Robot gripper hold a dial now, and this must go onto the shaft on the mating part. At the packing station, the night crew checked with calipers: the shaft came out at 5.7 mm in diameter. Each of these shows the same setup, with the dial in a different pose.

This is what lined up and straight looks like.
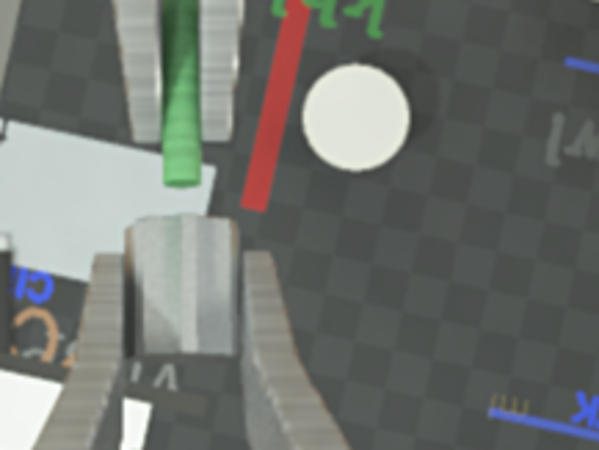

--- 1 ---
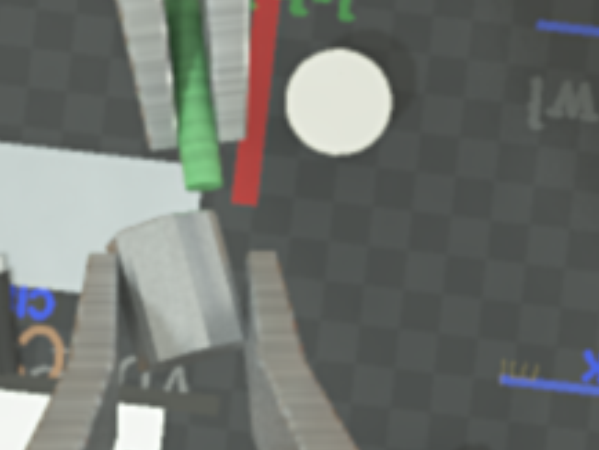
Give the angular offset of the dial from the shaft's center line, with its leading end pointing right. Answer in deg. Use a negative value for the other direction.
-8
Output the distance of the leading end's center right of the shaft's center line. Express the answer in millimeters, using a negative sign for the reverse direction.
-7
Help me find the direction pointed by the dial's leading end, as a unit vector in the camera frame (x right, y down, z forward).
[-0.26, -0.96, 0.13]
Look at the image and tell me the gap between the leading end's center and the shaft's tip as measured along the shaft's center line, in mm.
6

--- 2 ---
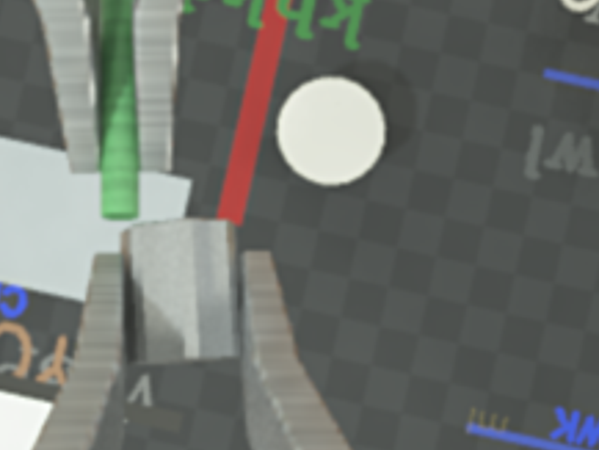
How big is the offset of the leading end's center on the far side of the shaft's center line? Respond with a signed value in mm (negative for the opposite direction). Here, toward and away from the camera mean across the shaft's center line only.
3
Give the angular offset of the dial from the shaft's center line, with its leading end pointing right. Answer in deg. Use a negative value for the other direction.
-3
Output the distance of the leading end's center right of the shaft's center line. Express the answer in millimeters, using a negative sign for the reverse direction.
9
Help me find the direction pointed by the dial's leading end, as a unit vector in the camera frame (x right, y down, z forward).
[-0.06, -1.00, 0.06]
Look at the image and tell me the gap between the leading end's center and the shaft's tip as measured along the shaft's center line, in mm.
1

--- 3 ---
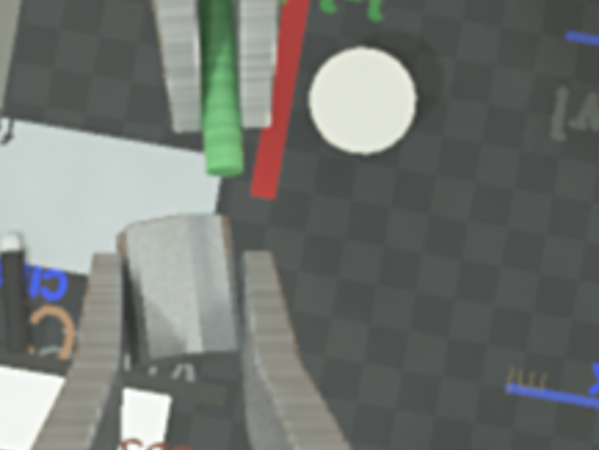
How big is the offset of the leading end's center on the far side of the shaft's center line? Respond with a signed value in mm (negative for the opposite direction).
-1
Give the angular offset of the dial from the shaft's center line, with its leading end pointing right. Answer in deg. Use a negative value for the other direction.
-4
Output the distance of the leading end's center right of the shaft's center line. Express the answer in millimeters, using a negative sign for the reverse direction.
-8
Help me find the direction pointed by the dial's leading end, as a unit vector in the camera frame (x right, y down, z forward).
[-0.12, -0.99, 0.12]
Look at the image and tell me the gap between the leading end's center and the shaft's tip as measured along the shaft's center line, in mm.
8

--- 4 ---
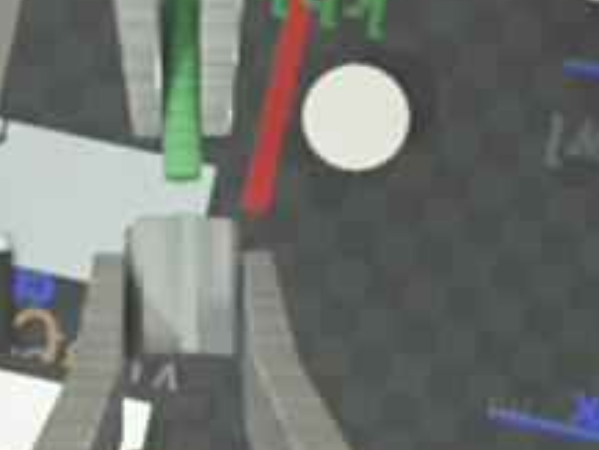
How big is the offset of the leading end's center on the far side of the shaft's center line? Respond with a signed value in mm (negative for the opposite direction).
0
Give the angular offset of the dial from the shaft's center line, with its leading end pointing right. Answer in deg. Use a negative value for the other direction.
0
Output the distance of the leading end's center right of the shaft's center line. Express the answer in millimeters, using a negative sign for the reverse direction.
0
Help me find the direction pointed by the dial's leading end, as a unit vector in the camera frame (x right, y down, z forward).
[-0.01, -0.99, 0.13]
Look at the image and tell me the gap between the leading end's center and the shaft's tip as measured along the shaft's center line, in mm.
8

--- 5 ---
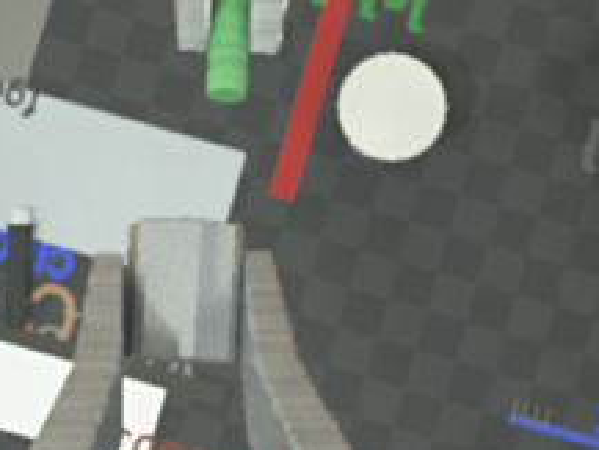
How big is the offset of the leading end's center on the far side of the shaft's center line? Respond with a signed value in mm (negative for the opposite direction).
9
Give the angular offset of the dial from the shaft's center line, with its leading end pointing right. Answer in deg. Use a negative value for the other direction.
0
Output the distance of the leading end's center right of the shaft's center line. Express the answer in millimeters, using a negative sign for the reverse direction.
-5
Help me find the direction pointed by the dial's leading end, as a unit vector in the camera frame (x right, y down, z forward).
[0.06, -1.00, 0.08]
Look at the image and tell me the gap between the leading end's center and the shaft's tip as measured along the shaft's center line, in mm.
18

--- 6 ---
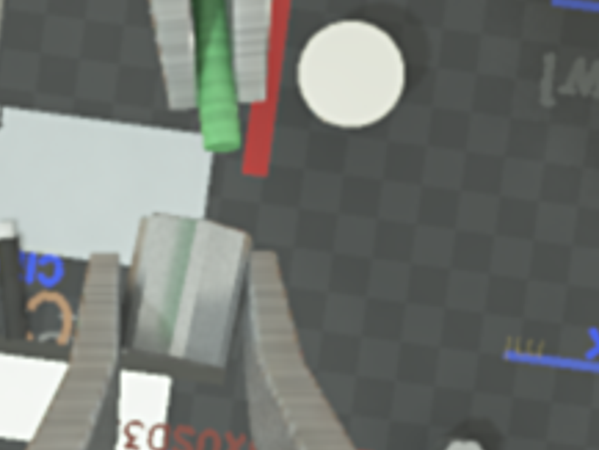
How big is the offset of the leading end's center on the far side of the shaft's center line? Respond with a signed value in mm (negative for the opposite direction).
-2
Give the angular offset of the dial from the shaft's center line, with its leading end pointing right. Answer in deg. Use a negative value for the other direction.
17
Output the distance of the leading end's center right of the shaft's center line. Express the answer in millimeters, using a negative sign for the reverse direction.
-5
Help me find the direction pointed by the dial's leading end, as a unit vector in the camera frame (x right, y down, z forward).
[0.21, -0.98, 0.08]
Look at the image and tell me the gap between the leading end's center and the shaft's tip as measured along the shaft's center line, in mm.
12

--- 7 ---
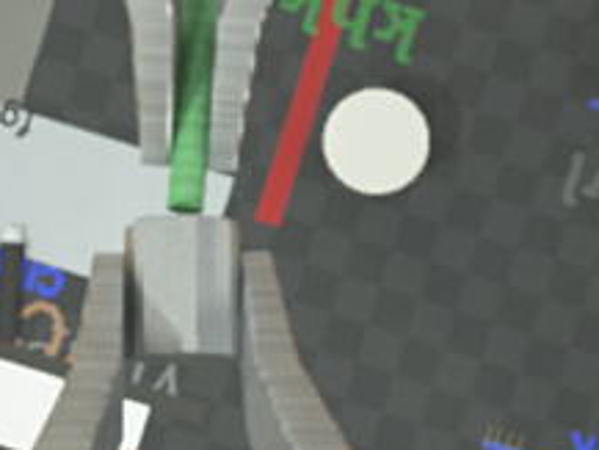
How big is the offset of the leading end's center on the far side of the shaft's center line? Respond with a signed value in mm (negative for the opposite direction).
-4
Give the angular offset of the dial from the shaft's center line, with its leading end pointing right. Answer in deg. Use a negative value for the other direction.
-5
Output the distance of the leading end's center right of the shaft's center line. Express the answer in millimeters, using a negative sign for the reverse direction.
0
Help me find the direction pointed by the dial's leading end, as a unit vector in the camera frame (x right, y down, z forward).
[-0.01, -0.99, 0.13]
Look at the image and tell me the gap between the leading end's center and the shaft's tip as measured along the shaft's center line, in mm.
3
